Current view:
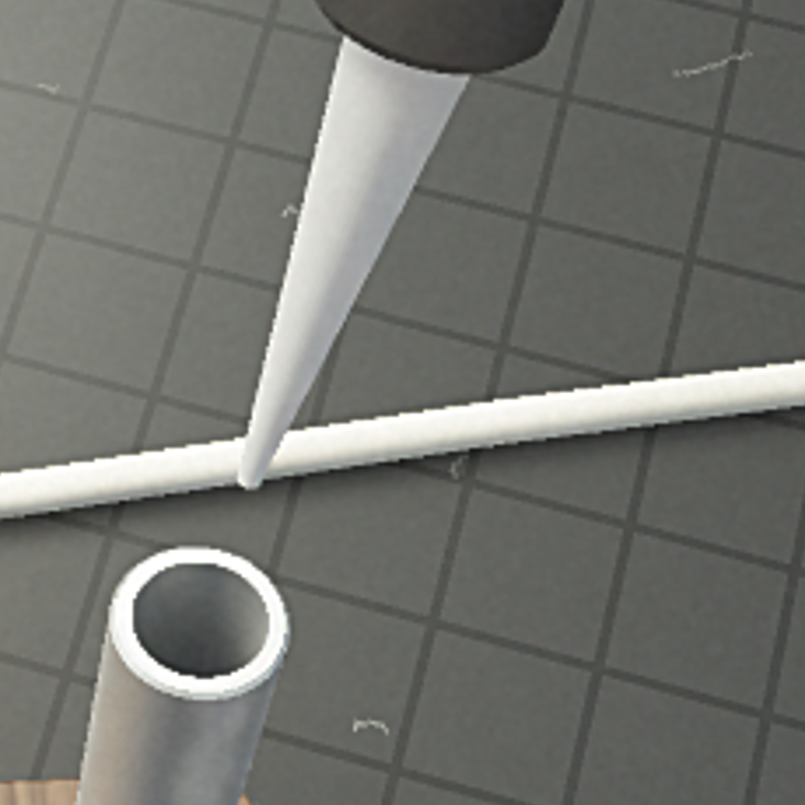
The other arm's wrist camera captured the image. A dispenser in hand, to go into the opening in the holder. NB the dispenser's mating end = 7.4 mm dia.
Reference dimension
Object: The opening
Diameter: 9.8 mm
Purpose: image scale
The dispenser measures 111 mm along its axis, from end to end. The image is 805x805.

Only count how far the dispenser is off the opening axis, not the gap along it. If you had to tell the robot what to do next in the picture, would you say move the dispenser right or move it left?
I'd say move it left.
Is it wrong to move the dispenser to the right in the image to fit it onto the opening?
Yes
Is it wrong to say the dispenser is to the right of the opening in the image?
No
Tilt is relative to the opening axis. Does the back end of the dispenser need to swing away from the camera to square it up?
No
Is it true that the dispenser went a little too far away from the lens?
No
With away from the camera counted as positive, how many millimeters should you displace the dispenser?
2.5 mm
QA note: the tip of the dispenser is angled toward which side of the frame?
Left
